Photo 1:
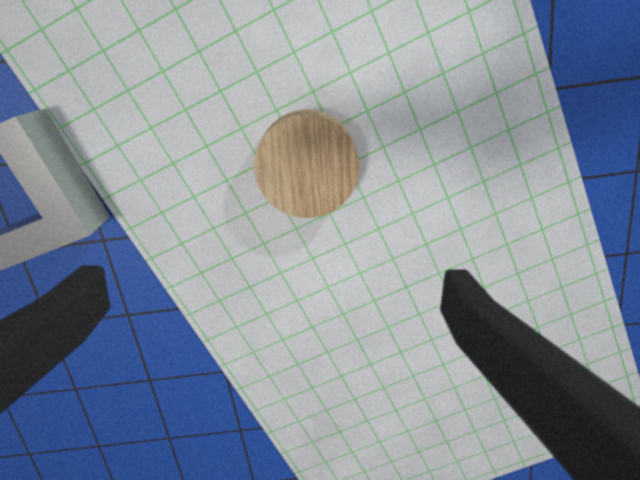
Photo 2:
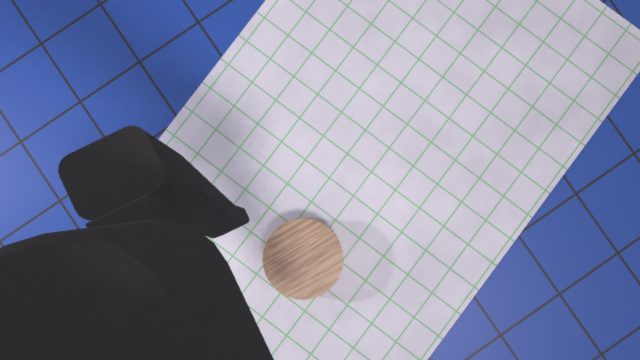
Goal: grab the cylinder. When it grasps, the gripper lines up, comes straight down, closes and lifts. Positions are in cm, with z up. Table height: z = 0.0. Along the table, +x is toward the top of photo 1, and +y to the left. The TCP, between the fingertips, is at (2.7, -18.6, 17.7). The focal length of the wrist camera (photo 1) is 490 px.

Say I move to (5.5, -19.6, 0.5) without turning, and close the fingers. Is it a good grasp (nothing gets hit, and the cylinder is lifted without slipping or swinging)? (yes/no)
no

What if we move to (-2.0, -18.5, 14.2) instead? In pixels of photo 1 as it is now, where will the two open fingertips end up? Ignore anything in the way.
(163, 354) and (406, 356)

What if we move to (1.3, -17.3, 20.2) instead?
(25, 391) and (409, 393)

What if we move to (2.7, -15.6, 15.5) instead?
(42, 257) and (332, 260)
